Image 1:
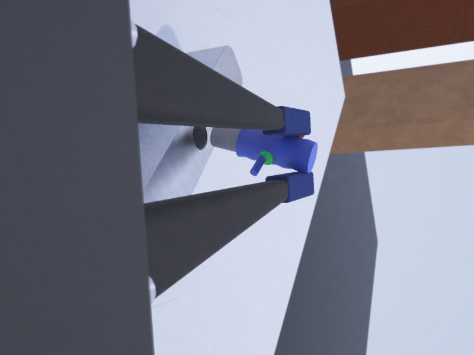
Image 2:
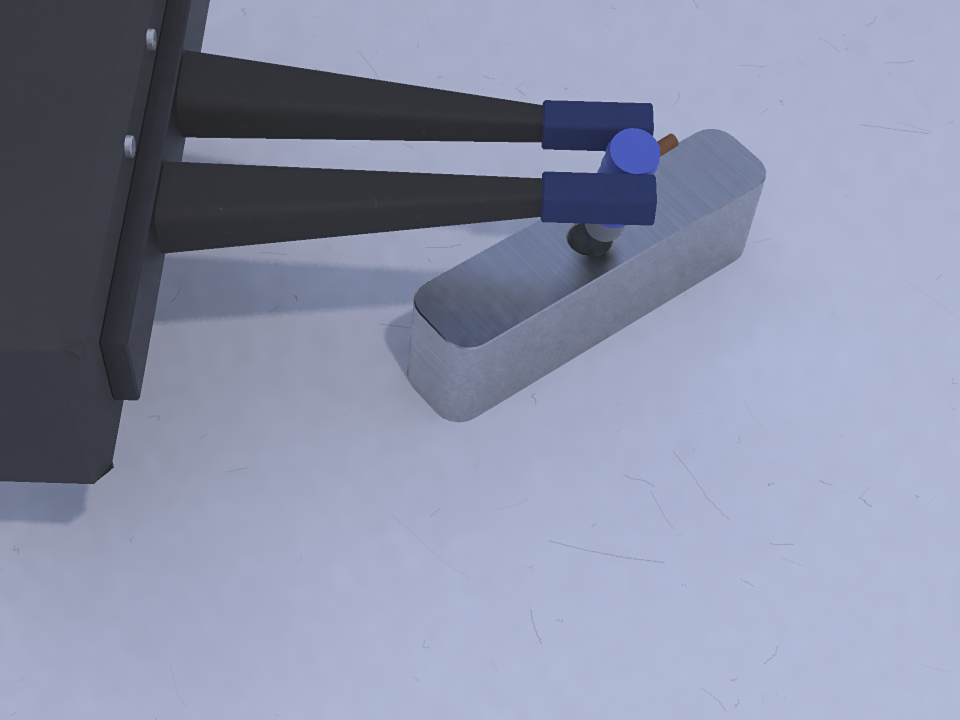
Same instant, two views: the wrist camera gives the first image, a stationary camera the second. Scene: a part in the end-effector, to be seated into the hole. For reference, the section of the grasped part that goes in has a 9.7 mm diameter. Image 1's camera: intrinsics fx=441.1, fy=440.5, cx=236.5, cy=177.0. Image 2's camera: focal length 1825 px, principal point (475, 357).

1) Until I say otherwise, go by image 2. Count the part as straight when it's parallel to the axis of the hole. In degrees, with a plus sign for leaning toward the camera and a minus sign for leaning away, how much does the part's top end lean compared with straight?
+16°
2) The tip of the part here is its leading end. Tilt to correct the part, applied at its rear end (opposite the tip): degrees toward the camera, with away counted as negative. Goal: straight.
-16°
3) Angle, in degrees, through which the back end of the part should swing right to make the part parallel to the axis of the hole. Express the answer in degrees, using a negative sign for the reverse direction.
-5
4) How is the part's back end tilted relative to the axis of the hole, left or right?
right
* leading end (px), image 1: (215, 134)
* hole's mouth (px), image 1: (200, 135)
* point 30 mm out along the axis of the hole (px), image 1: (271, 129)
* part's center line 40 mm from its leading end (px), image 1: (312, 157)
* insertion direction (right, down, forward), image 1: [-0.91, 0.04, 0.41]
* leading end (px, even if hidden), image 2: (603, 224)
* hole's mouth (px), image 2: (589, 238)
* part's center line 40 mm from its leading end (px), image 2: (634, 151)
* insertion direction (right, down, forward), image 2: [-0.08, 0.61, 0.79]
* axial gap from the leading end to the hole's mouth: 5.3 mm
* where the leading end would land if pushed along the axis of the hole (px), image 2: (600, 238)
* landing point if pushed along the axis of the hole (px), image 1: (203, 135)
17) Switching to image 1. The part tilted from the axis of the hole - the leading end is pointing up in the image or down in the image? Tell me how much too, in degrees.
up, 17°
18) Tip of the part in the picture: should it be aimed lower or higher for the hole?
lower
